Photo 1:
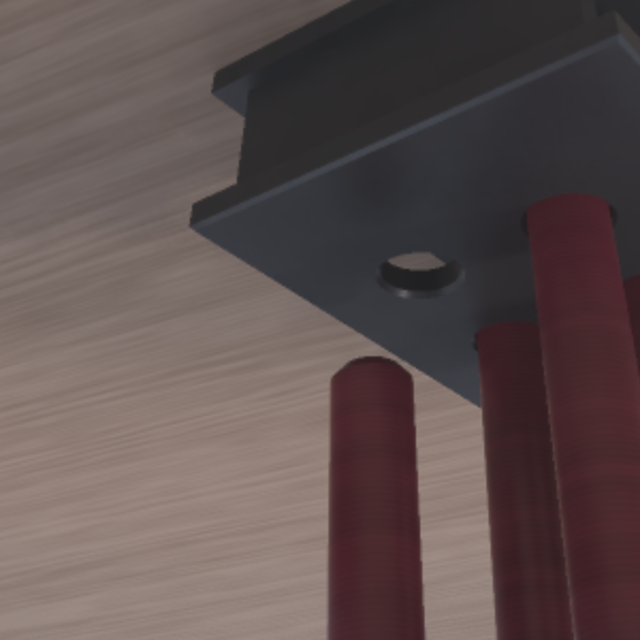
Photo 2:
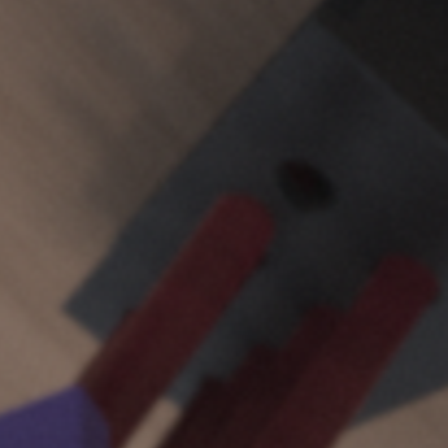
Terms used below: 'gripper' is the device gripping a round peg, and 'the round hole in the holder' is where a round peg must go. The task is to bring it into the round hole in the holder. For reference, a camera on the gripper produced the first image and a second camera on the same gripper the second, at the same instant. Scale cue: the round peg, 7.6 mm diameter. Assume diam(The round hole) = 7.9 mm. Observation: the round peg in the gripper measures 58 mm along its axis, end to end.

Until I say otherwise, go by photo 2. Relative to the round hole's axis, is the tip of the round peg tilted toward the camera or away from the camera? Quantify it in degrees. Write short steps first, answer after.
Tip at [250, 211]
20 mm back along its center line: [157, 341]
If it were straight, that would be at [155, 337]
The difference has a component of 2.2 px away from the camera
At about 4.45 px/mm, that's 2.2 / 4.45 = 0.5 mm
Its tail end leans asin(0.5 / 20) = 1° that way, so its tip points toward the camera
=> Toward, 1°
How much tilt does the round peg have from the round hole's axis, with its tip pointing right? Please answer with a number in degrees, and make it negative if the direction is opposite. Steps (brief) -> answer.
Tip at [250, 211]
20 mm back along its center line: [157, 341]
If it were straight, that would be at [155, 337]
The difference has a component of 3.9 px right
At about 9.14 px/mm, that's 3.9 / 9.14 = 0.4 mm
Its tail end leans asin(0.4 / 20) = 1° that way, so its tip points left
=> -1
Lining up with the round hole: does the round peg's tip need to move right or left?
Right
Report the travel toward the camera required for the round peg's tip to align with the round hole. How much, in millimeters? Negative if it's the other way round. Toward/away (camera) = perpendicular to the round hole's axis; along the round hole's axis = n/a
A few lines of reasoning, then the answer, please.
Photo 2: tip at [250, 211], round hole at [302, 190]
Photo 1: tip at [371, 369], round hole at [420, 276]
Let g be the gap along the axis, d the offset away from photo 2's camera, and s the offset to the right in photo 2
s ≈ -3.4 mm
In photo 2 it looks 5.1 mm out along the axis: 0.79 g + 0.62 d + 0.01 s = 5.1
In photo 1 it looks -4.7 mm across the axis (right is positive): 0.68 d + 0.73 s = -4.7
Solving: g = 9.1 mm, d = -3.3 mm
=> -3.3
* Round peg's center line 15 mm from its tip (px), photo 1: [374, 557]
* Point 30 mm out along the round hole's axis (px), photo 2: [167, 373]
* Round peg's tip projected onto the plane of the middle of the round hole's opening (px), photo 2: [290, 158]
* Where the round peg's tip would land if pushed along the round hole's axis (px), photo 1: [372, 277]
